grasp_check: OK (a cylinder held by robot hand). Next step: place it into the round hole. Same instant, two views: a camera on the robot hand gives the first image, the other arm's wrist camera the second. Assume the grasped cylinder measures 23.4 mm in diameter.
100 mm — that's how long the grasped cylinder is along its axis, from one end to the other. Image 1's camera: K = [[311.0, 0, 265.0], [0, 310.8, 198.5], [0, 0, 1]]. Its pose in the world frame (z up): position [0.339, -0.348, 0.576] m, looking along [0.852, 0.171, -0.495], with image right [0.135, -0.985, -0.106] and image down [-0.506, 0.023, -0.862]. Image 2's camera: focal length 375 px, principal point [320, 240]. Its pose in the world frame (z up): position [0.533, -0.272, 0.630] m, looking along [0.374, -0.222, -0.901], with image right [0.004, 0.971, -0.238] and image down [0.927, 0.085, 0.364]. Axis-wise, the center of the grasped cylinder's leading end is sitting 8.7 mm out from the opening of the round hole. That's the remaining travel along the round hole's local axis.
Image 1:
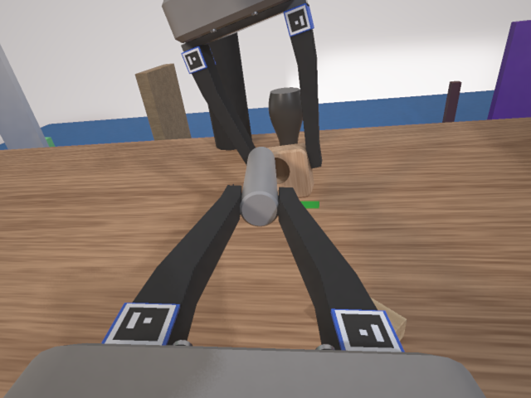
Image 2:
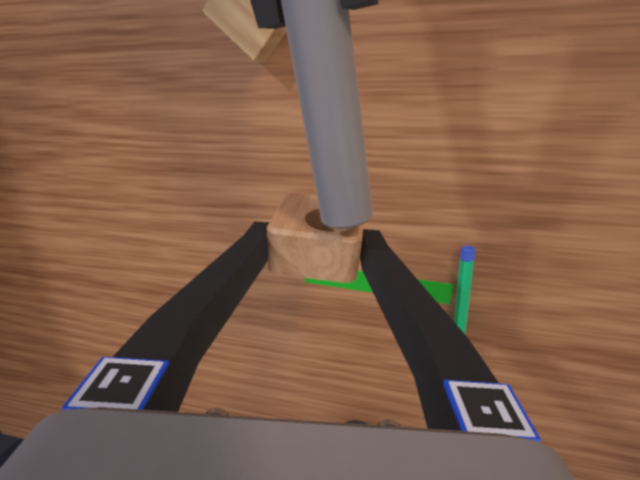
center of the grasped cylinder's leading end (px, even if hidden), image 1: [261, 159]
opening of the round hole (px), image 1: [275, 171]
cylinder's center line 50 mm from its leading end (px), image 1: [260, 179]
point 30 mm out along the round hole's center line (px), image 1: [268, 182]
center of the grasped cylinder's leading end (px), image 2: [347, 219]
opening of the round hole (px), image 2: [330, 219]
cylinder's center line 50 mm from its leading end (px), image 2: [329, 103]
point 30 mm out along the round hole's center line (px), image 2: [334, 161]
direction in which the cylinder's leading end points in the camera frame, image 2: [0.17, 0.89, 0.42]
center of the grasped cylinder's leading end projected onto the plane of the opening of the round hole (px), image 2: [345, 235]
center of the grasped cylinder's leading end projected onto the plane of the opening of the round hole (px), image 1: [263, 156]
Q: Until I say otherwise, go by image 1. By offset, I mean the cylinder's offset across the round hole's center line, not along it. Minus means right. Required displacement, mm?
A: -11 mm
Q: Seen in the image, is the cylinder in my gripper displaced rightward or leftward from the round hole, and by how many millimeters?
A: Leftward, 11 mm
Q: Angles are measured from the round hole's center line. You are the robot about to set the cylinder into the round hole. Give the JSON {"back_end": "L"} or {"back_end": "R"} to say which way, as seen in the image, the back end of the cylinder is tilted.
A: {"back_end": "R"}
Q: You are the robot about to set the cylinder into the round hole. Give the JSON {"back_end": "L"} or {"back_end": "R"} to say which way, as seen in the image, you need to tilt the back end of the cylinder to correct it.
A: {"back_end": "L"}
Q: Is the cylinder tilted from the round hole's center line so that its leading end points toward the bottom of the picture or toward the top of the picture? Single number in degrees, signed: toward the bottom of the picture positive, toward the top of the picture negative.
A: -1
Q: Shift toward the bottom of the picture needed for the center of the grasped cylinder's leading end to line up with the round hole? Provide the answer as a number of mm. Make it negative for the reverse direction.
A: +13
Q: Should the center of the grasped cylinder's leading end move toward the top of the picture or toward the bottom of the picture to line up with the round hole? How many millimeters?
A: down, 13 mm
